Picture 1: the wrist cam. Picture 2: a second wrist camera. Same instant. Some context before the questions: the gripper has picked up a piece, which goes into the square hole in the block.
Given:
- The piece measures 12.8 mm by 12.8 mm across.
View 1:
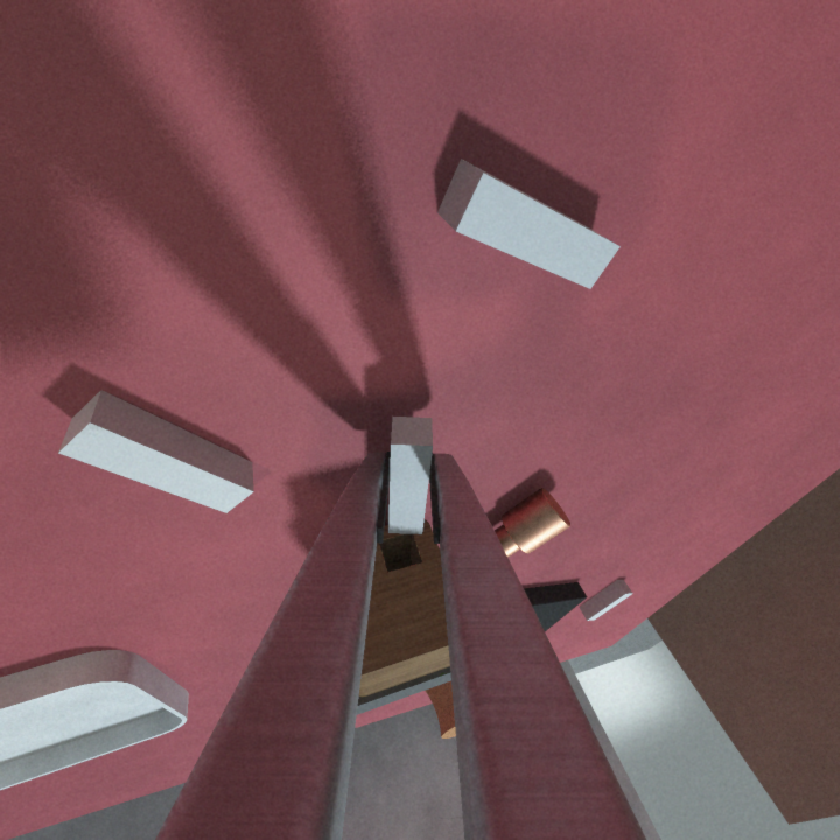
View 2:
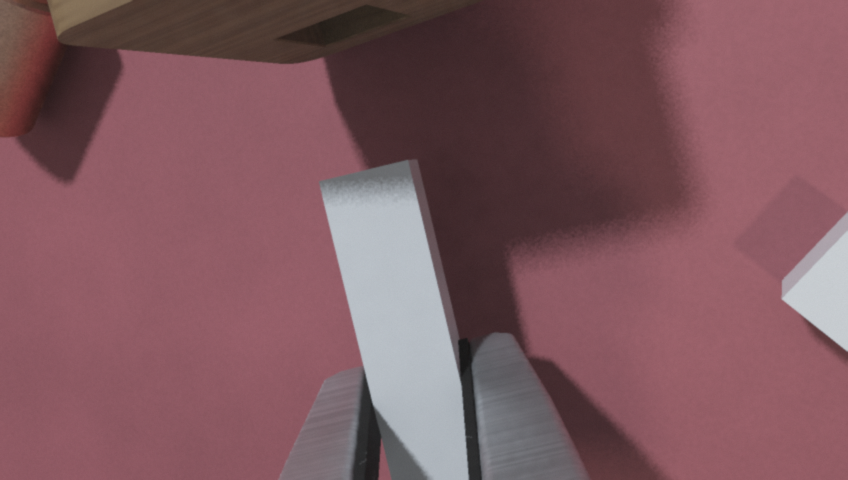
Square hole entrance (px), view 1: [400, 551]
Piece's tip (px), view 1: [405, 519]
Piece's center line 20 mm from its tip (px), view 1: [408, 486]
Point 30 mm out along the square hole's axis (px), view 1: [401, 510]
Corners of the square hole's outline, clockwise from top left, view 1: [379, 540], [411, 532], [422, 562], [387, 571]
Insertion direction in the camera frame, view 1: [-0.04, 0.72, 0.69]
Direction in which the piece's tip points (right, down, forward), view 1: [-0.06, 0.74, 0.67]
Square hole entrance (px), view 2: [344, 27]
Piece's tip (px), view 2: [370, 169]
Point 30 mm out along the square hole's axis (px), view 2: [397, 232]
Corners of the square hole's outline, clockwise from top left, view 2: [273, 39], [365, 5], [410, 16], [326, 46]
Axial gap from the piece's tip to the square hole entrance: 20.3 mm
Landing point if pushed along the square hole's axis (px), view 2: [335, 34]
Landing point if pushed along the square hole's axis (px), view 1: [405, 546]

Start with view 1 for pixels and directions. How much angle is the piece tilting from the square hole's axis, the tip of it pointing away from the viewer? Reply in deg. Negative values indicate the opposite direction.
-2

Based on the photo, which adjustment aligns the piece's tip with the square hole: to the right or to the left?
Left

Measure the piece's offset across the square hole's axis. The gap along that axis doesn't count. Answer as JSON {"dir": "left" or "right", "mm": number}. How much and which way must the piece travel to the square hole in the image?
{"dir": "left", "mm": 1.9}

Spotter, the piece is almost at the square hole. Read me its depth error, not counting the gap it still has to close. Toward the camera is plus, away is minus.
-2.5 mm

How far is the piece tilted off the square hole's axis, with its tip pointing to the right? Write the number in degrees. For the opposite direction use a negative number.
-1

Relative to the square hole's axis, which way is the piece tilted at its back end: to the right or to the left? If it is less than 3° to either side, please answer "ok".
ok

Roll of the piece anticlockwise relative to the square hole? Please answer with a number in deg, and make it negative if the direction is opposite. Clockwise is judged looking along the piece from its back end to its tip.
-18
